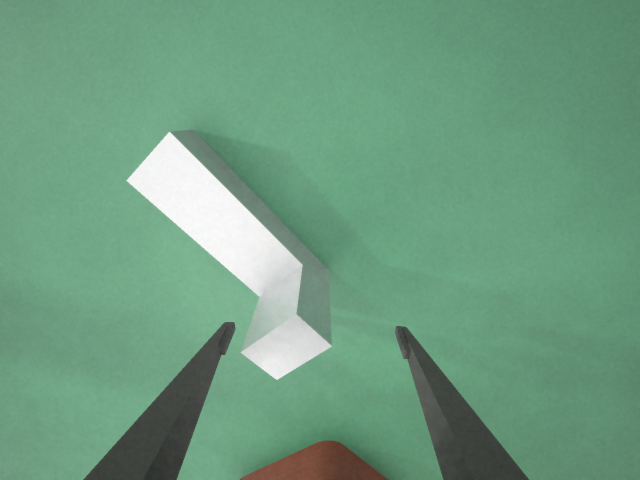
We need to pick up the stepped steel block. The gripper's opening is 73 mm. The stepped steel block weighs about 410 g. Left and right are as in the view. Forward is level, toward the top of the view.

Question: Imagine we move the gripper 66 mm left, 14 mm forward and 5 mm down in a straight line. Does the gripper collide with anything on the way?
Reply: Yes.
